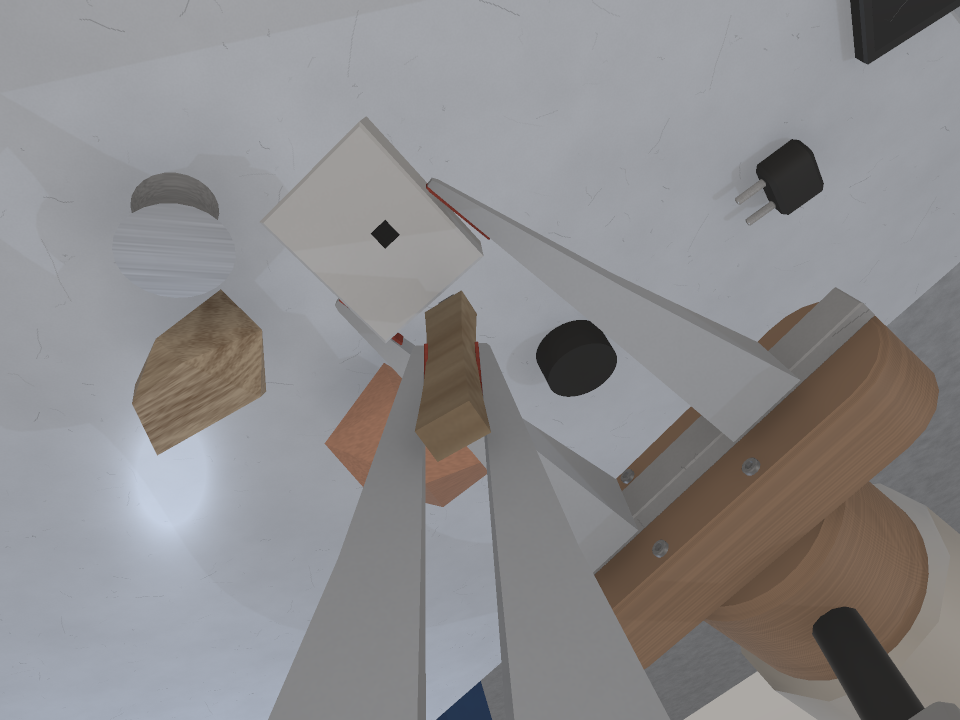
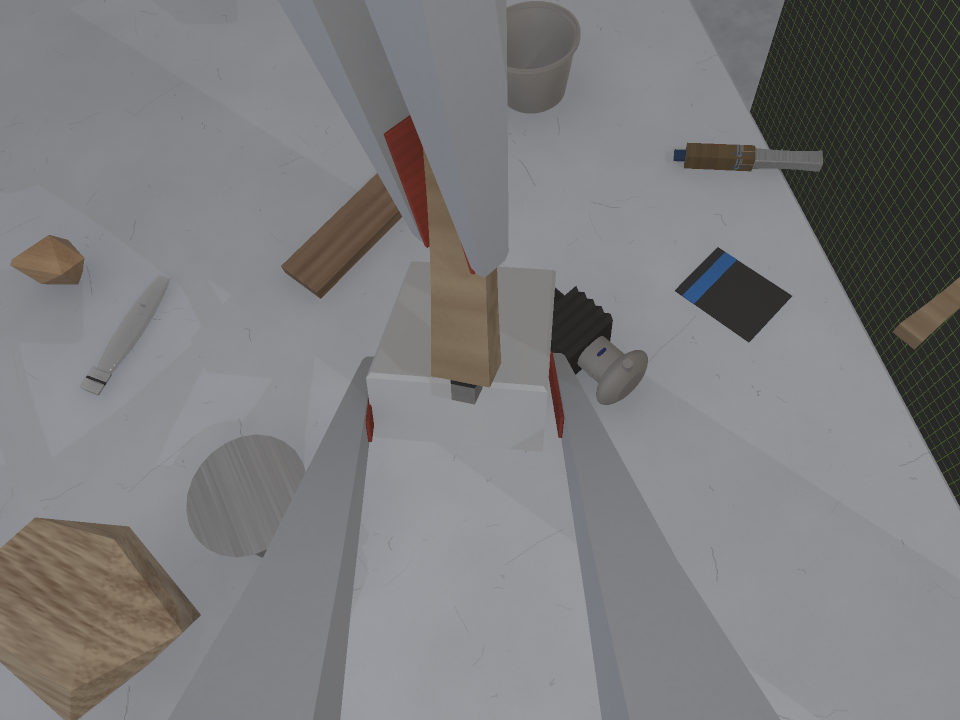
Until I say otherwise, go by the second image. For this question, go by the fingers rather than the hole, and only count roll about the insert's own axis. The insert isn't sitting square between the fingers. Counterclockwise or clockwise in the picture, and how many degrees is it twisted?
Counterclockwise, 30.2°
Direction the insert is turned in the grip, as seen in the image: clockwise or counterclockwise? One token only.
counterclockwise
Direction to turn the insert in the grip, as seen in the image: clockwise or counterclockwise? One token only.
clockwise
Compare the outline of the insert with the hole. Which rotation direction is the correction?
Counterclockwise
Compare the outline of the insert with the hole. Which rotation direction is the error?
Clockwise
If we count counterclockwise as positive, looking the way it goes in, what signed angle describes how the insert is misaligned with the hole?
-10.4°
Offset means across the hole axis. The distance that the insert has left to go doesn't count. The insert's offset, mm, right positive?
-3 mm
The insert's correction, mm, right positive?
3 mm
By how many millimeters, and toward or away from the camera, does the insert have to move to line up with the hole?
23 mm away from the camera.
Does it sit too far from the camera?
No.
